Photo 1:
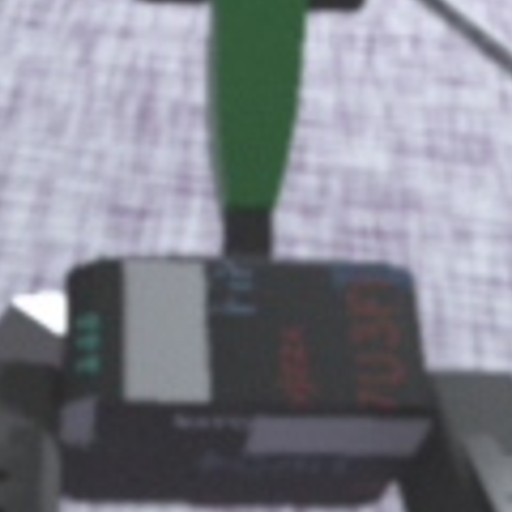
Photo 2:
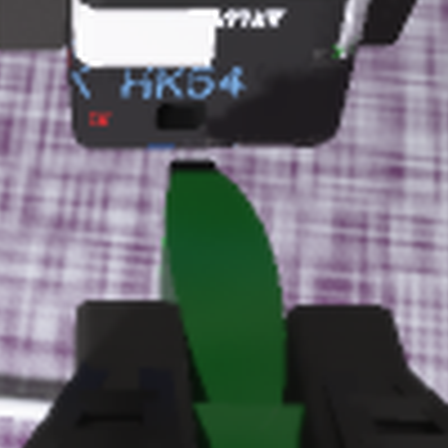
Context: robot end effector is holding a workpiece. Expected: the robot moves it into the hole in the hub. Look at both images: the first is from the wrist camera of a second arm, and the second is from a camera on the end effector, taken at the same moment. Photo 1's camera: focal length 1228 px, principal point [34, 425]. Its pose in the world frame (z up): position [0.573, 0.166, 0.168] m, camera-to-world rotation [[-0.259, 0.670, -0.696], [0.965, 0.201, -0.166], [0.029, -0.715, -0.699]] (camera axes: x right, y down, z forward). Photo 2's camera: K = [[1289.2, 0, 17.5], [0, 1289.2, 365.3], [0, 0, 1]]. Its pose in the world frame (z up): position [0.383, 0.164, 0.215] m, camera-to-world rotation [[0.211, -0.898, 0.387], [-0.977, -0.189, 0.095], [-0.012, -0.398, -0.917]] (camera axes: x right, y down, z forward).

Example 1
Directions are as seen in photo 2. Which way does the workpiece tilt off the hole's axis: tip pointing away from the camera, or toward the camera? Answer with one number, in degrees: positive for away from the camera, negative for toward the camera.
13
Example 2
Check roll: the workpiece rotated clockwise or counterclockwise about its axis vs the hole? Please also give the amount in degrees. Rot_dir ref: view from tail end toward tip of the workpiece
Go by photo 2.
Unclear from this view: probably between 23 degrees clockwise and 5 degrees counterclockwise. A closer look or another angle would help.
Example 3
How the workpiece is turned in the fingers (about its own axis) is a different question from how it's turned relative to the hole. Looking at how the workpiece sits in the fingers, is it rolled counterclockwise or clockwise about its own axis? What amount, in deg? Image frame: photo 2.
Unclear from this view: somewhere between 8 degrees clockwise and 20 degrees counterclockwise. A closer look or another angle would help.
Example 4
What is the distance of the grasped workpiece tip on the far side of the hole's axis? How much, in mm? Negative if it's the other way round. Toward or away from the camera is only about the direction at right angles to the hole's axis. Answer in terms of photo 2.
0.1
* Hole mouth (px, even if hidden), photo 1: [252, 341]
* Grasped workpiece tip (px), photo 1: [247, 257]
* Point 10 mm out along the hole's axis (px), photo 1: [247, 261]
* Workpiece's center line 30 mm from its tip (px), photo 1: [255, 9]
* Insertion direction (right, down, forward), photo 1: [-0.02, 0.90, -0.44]
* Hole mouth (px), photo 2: [181, 116]
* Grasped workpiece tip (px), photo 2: [191, 173]
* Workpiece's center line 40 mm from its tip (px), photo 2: [232, 379]
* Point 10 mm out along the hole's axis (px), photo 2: [191, 170]
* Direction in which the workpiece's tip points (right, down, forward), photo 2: [0.02, -0.57, 0.82]
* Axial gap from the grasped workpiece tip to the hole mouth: 10.5 mm
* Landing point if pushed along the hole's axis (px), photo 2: [181, 117]
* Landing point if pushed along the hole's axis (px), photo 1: [252, 342]
